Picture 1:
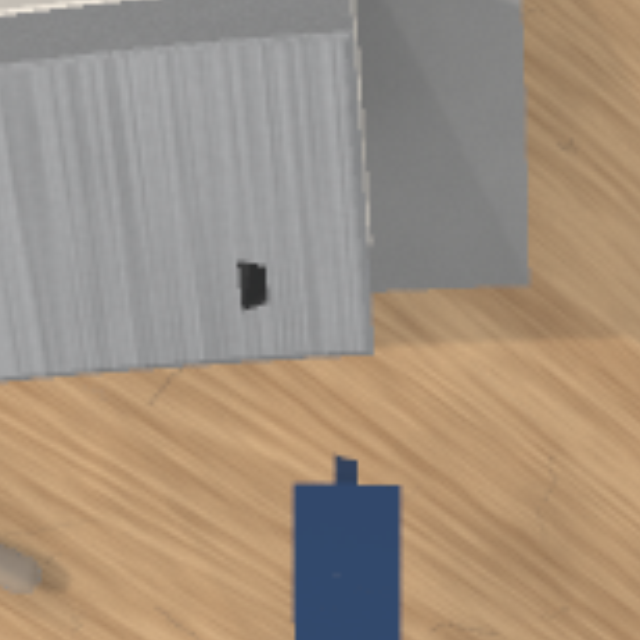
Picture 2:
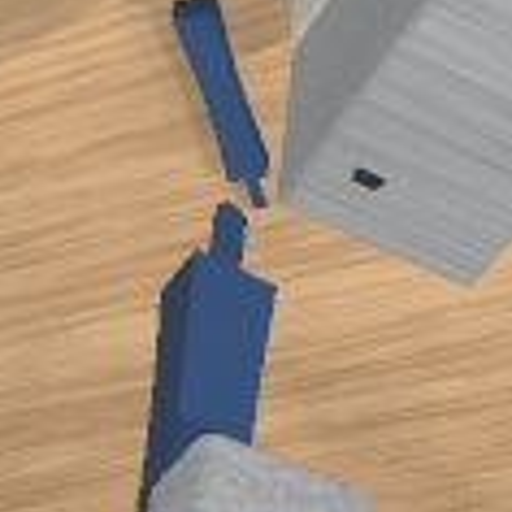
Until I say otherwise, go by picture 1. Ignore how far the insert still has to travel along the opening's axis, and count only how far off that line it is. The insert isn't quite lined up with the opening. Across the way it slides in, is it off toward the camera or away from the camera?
away
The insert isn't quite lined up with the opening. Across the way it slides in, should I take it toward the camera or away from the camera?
toward
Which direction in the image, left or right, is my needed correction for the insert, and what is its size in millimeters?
Left, 9 mm
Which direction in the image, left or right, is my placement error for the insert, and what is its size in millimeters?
Right, 9 mm
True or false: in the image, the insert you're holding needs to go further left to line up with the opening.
True
